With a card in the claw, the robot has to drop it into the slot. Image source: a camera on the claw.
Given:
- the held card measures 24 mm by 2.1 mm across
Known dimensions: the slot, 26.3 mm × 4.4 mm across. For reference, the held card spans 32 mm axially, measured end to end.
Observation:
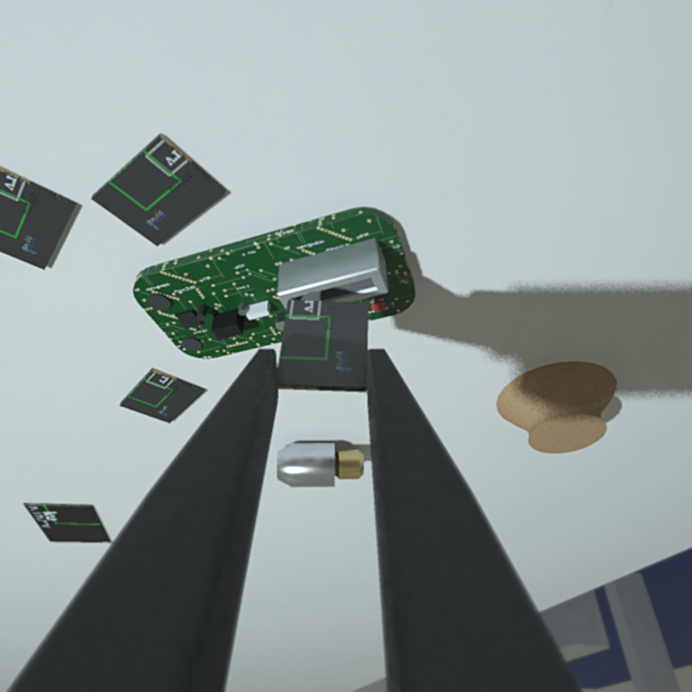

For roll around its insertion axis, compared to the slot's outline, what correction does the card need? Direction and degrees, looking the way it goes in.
Counterclockwise 19°
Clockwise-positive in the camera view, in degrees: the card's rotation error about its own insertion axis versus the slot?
19°
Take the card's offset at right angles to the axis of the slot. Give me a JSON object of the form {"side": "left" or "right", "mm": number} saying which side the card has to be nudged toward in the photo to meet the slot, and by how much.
{"side": "right", "mm": 1}
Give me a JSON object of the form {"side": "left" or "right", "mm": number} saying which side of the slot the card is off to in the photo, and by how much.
{"side": "left", "mm": 1}
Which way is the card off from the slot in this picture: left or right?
left
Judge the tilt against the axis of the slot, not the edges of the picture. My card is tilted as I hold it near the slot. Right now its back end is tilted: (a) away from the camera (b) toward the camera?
b
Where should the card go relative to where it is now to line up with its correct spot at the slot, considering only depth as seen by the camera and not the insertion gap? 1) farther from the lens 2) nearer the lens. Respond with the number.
1
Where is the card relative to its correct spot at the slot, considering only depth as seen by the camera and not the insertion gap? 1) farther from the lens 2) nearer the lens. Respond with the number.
2
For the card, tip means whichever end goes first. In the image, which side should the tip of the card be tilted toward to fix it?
Left
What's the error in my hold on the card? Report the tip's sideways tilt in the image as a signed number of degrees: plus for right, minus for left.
4°
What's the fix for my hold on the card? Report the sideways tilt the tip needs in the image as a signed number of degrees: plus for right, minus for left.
-4°
